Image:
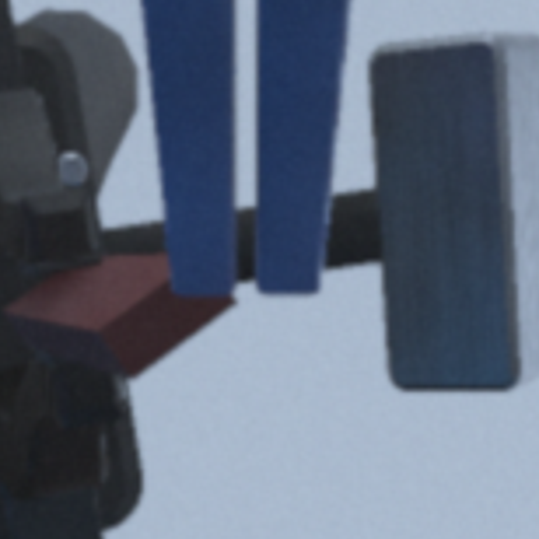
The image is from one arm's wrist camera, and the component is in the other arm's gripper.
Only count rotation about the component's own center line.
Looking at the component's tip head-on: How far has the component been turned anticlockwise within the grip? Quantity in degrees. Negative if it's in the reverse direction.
26
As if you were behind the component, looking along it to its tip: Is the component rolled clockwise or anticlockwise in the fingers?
Clockwise
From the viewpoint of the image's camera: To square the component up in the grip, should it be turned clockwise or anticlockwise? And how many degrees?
Clockwise, 26°
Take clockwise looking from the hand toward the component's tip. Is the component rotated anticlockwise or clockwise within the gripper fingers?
Clockwise
